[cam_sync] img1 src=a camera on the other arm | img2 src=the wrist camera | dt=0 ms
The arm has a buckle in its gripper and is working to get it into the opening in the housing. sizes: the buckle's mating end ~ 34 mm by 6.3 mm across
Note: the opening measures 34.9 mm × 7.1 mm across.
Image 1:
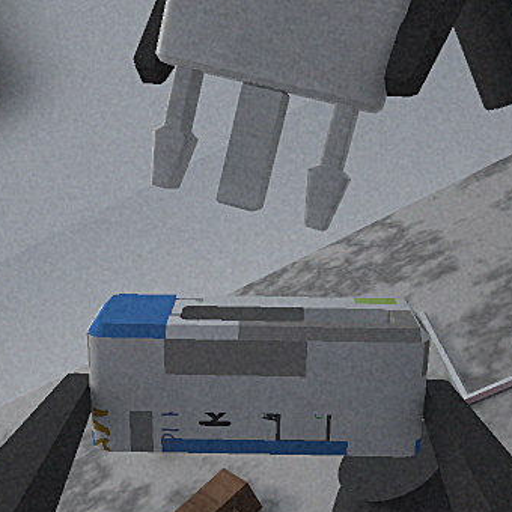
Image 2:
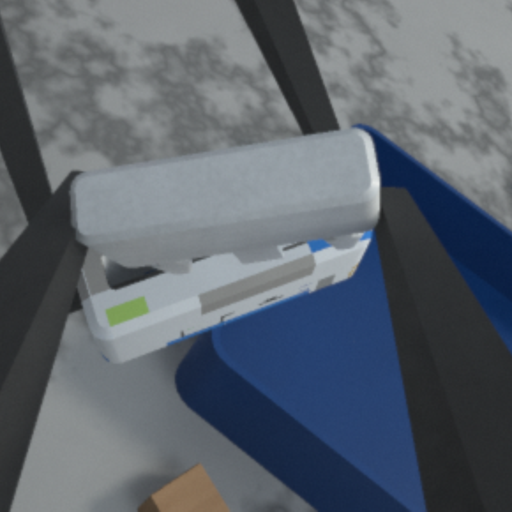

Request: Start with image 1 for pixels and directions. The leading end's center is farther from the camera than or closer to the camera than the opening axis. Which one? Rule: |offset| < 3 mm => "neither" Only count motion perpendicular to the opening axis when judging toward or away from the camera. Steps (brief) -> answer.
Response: Image 1: leading end at [239, 206], opening at [287, 314]
Image 2: leading end at [261, 242], opening at [196, 241]
Let g be the gap along the axis, d the offset away from image 1's camera, and s the offset to the right in image 1
s ≈ -8.3 mm
In image 1 it looks 18.0 mm out along the axis: 0.94 g + 0.33 d + 0.01 s = 18.0
In image 2 it looks -0.5 mm out along the axis: 0.32 g - 0.9 d - 0.29 s = -0.5
Solving: g = 16.1 mm, d = 9.0 mm
=> farther
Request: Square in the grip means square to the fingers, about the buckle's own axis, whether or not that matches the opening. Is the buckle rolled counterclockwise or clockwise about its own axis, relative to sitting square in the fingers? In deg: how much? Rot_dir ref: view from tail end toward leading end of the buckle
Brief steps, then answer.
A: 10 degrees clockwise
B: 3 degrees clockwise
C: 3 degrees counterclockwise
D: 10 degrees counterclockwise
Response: Across its leading end, its midline runs from [156, 183] to [325, 229]
Square in the fingers, that would run from [163, 183] to [322, 230]
So it's rolled about 10° counterclockwise
=> D
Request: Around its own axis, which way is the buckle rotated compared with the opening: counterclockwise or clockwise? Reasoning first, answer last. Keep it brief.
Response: Across its leading end, its midline runs from [156, 183] to [325, 229]
Matched to the opening, that would run from [150, 185] to [326, 227]
So it's rolled about 14° clockwise
=> clockwise
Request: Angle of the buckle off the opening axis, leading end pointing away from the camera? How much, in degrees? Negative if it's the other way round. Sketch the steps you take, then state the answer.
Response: If it were straight, the buckle would be seen about 79° from end-on
It's seen about 84° from end-on
Its tail end leans 84 - 79 = 5° farther from the camera, so its leading end points closer to the camera
=> -5
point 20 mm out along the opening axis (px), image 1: [290, 193]
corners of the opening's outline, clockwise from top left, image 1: [183, 305], [389, 309], [396, 323], [179, 319]
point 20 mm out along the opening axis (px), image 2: [195, 201]
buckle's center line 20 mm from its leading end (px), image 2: [244, 219]
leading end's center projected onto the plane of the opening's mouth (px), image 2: [256, 271]
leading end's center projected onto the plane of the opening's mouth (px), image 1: [238, 296]
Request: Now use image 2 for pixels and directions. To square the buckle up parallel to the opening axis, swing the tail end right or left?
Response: right
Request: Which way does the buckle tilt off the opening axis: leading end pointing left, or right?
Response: right
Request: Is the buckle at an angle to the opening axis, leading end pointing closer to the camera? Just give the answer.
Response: no
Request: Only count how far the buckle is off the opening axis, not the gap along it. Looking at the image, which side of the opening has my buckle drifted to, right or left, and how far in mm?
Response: Right, 11.3 mm
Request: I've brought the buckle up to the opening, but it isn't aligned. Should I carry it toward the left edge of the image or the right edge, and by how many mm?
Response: The left edge, 11.3 mm
